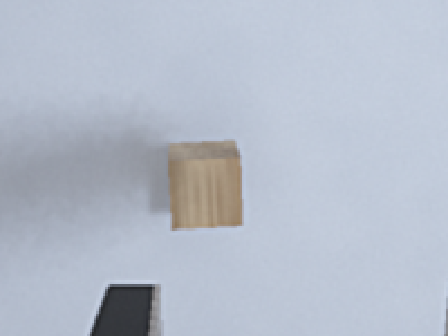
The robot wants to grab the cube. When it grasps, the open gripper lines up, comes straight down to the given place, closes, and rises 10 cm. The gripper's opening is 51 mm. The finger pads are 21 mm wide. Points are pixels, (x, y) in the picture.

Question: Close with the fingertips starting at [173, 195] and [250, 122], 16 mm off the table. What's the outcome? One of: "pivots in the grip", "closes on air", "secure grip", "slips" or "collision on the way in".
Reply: collision on the way in
